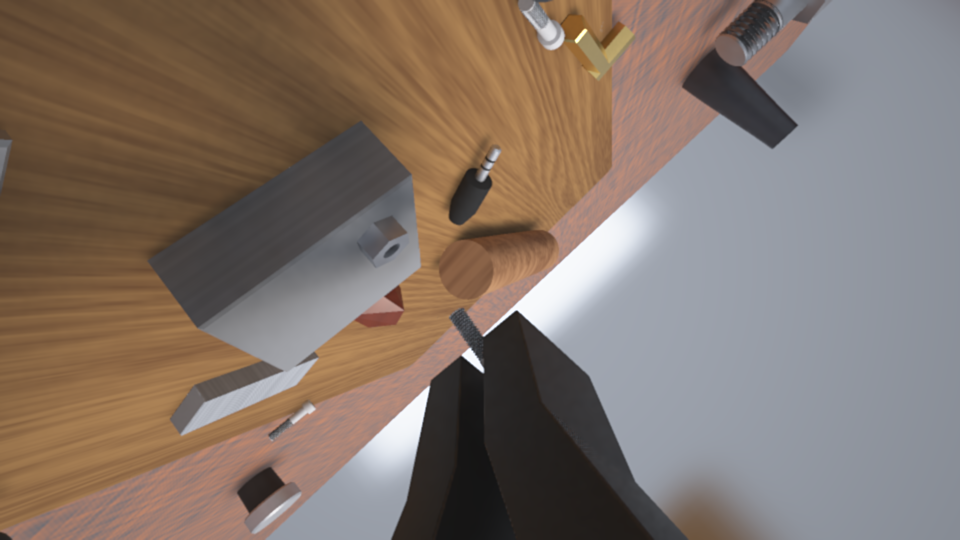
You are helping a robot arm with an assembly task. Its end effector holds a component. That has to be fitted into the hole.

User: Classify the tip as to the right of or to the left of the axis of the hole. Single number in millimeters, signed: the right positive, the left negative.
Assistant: 1
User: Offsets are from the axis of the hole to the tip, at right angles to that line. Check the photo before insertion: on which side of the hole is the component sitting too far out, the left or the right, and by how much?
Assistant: The right, 1 mm
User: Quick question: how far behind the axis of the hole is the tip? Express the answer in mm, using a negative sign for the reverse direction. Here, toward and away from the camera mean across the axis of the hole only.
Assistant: 3
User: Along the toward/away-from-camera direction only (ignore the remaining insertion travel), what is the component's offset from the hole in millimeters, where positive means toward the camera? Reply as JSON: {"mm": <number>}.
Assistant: {"mm": -3}
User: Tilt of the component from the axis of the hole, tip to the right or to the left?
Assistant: Right
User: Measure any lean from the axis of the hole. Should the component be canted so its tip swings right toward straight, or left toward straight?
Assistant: Left
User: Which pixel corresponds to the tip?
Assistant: x=456, y=312
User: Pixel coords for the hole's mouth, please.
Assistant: x=391, y=250
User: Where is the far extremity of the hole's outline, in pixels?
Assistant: x=394, y=253
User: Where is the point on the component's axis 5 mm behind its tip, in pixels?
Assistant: x=469, y=331
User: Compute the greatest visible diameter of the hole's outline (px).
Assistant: 21
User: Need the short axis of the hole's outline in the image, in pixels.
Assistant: 7
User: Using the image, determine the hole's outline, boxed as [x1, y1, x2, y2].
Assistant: [383, 243, 400, 258]
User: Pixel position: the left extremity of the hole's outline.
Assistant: x=383, y=257
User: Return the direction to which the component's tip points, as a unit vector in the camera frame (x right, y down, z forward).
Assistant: [-0.57, -0.77, 0.29]
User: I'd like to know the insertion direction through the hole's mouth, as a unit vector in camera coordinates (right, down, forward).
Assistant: [-0.67, -0.72, 0.21]
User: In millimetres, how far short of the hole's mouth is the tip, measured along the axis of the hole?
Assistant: 19 mm
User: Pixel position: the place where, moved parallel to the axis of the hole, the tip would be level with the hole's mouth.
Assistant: x=400, y=250
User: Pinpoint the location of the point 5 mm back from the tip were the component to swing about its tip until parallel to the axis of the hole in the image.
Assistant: x=471, y=330
